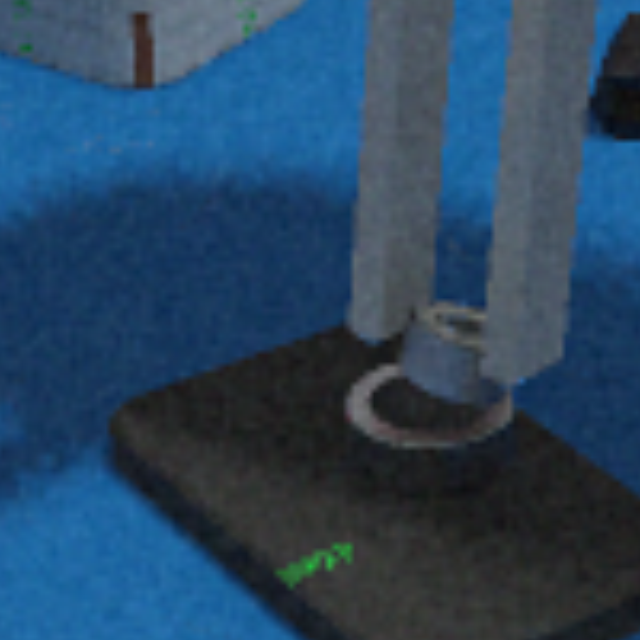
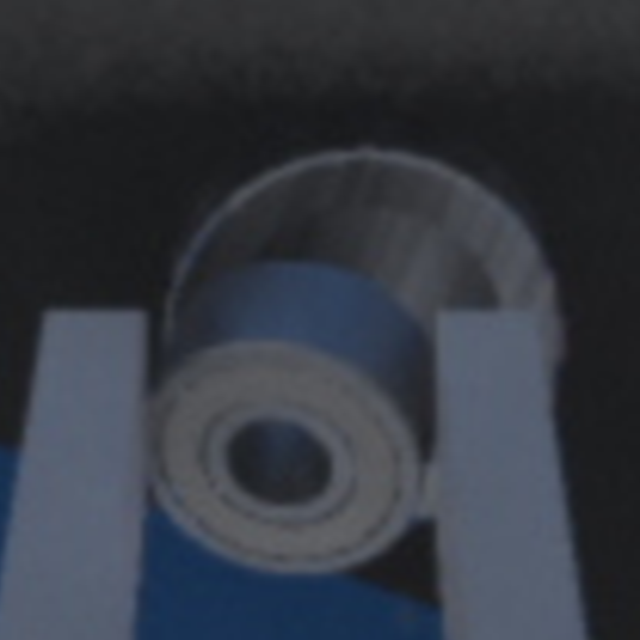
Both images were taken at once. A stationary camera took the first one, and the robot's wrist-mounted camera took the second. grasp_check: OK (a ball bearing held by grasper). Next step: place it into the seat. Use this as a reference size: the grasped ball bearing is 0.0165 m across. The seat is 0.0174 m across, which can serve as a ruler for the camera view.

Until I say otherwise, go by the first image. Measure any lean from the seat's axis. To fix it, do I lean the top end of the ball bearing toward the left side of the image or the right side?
Left side
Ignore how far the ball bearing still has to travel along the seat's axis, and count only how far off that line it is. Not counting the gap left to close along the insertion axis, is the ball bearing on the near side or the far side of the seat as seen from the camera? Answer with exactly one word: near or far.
near
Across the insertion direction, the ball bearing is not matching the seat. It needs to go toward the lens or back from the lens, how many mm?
Back from the lens, 2 mm.
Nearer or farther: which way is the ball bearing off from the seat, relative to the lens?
Nearer
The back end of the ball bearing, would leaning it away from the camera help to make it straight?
No
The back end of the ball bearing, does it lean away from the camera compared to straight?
Yes
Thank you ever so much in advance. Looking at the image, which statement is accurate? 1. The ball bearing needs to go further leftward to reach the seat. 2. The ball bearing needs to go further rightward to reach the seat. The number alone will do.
1
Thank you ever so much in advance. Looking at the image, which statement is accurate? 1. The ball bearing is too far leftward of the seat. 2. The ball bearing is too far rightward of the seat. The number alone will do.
2
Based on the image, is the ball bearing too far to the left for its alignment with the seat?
No
